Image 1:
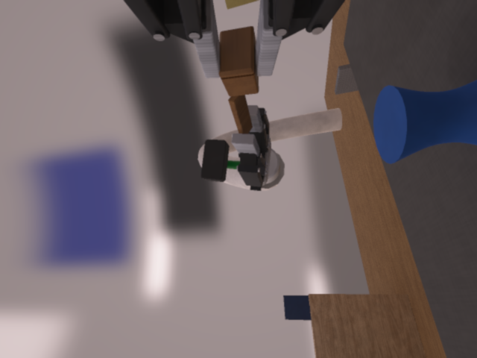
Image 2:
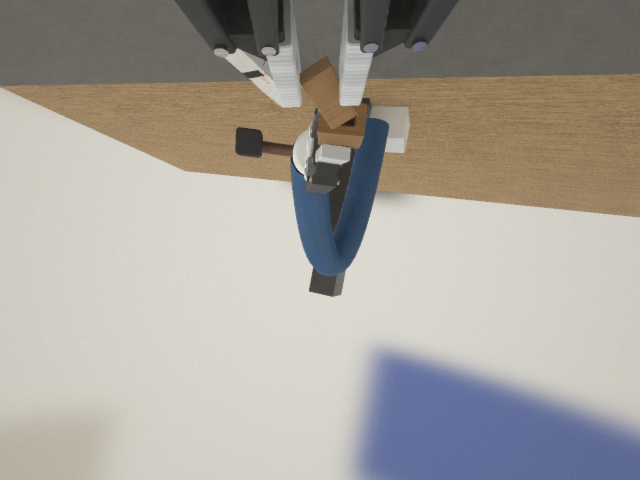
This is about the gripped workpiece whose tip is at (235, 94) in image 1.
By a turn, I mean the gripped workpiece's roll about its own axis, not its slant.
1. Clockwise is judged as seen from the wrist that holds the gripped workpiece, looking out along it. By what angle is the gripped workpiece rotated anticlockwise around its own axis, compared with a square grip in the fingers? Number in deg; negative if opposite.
+21
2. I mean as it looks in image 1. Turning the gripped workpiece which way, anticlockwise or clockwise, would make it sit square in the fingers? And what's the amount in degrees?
Anticlockwise, 21°
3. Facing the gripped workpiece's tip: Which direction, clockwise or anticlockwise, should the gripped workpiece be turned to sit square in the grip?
Anticlockwise
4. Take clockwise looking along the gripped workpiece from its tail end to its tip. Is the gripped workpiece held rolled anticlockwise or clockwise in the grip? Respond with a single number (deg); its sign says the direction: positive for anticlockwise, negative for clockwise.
+21
